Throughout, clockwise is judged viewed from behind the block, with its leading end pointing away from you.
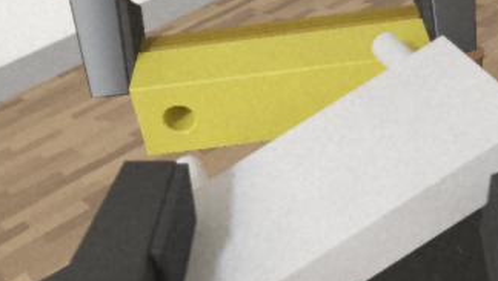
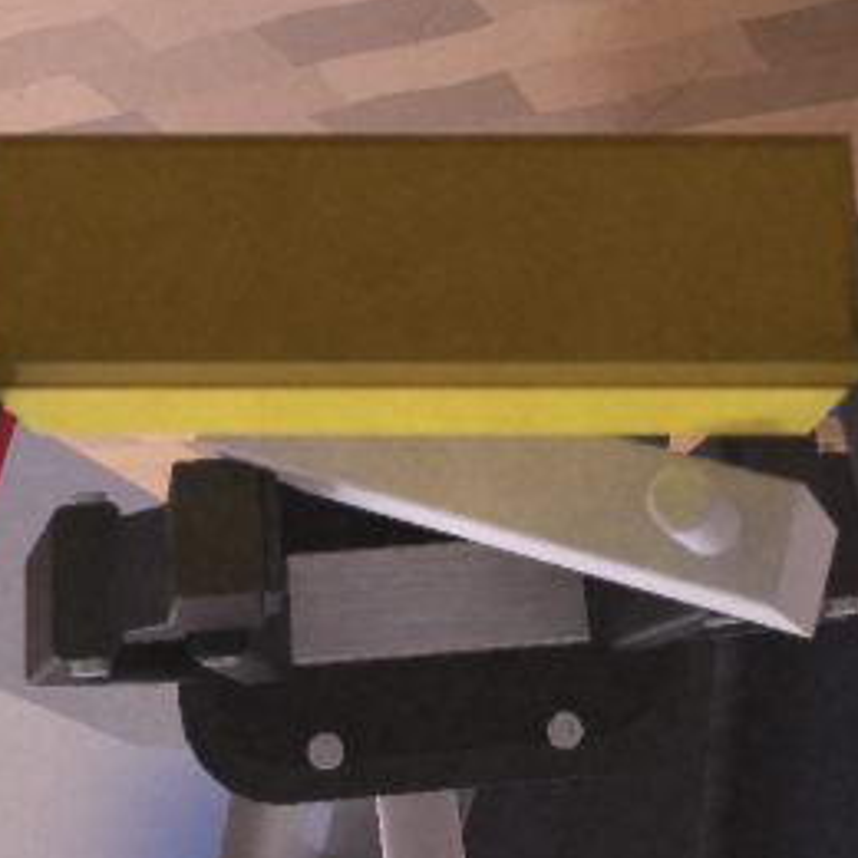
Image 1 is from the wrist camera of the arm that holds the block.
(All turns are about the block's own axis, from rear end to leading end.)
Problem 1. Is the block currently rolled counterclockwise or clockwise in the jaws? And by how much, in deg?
Counterclockwise, 23°

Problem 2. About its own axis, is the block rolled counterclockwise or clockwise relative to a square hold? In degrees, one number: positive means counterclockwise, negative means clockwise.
+23

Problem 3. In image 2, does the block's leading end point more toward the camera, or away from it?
Toward
